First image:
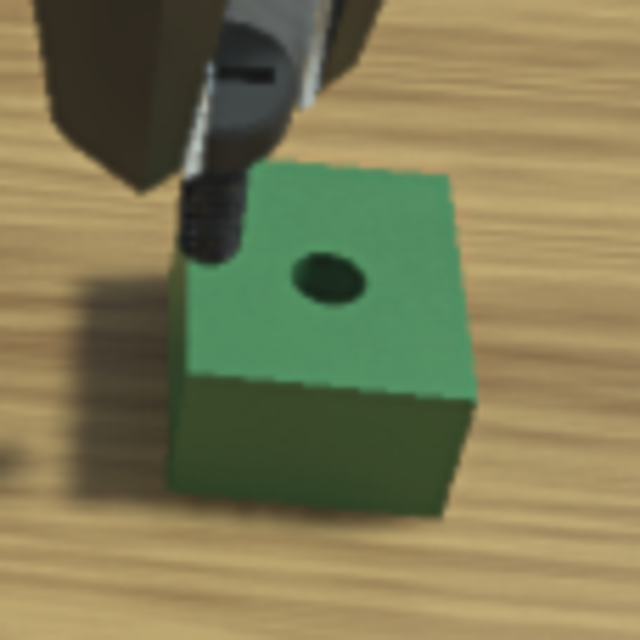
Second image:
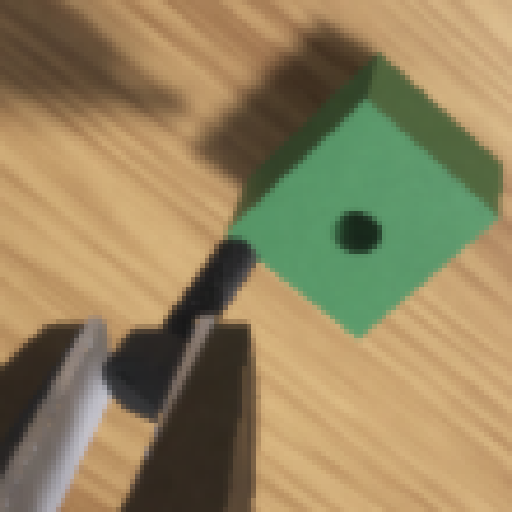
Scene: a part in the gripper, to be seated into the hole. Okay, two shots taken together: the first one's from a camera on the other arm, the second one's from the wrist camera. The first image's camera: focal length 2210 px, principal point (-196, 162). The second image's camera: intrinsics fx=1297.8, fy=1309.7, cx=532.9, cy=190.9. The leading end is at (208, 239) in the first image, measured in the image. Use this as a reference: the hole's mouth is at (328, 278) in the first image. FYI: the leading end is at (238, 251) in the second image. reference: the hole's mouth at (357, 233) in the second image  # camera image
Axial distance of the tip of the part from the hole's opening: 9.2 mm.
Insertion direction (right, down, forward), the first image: [-0.01, 0.75, 0.67]
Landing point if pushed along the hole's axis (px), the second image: (254, 211)
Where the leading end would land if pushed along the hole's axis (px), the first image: (193, 324)
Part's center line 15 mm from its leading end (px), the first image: (218, 132)
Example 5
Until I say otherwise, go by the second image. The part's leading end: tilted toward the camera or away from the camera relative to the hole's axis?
Toward
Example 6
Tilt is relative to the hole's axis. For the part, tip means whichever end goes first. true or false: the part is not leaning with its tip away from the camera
true
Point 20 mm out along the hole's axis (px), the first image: (373, 85)
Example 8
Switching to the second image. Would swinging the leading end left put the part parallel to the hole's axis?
Yes
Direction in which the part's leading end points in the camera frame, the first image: [0.11, 0.52, 0.85]
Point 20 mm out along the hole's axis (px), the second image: (335, 329)
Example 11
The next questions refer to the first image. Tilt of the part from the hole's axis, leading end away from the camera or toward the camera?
Away
